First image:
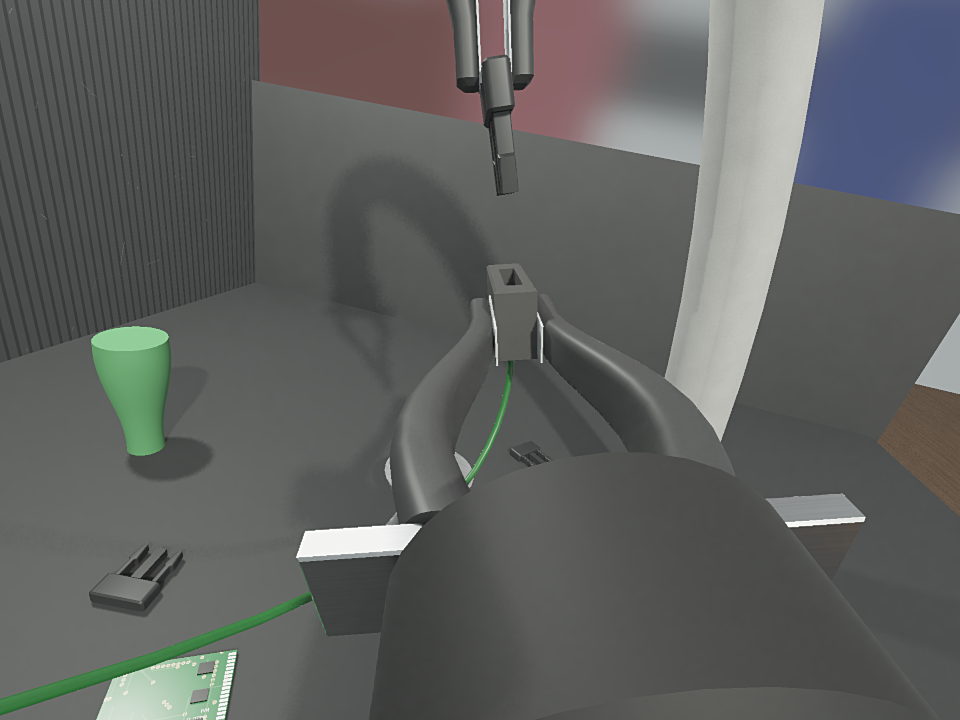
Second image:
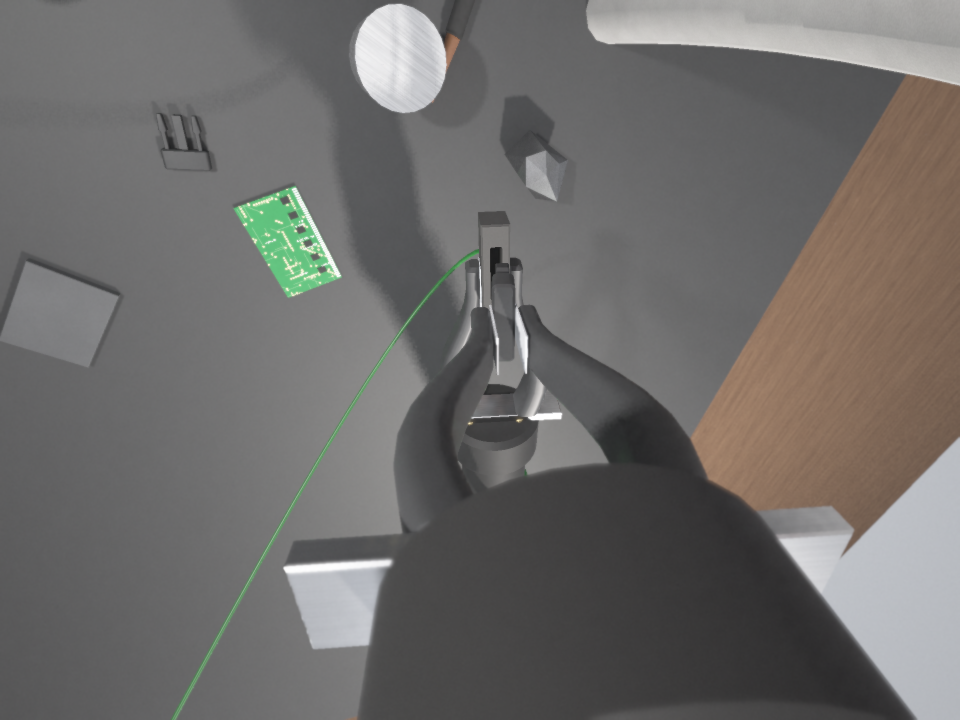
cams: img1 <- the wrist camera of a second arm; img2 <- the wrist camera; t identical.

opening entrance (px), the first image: (509, 276)
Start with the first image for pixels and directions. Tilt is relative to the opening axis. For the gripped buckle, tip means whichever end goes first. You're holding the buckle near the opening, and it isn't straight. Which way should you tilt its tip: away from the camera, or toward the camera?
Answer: away
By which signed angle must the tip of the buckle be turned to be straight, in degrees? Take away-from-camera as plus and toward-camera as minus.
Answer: +4°
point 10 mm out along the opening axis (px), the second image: (498, 282)
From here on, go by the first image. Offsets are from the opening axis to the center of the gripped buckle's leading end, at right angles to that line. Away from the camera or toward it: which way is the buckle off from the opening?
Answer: away
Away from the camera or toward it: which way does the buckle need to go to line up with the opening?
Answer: toward
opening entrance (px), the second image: (496, 274)
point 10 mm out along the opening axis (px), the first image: (509, 249)
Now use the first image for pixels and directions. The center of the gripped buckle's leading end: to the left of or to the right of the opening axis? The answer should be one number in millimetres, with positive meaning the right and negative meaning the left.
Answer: -0.2
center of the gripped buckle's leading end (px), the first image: (507, 193)
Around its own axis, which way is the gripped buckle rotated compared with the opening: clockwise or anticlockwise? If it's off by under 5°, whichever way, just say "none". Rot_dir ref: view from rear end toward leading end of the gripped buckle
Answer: none
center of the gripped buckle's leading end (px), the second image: (502, 290)
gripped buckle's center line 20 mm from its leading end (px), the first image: (500, 133)
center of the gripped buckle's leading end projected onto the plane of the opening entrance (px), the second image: (496, 267)
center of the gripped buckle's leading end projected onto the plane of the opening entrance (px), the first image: (509, 274)
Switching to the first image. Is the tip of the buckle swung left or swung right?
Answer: It's swung right.
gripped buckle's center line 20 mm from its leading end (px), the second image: (502, 306)
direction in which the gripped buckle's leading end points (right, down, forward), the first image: [0.14, 0.94, 0.32]
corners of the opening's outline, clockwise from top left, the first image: (498, 269), (513, 268), (523, 284), (505, 285)
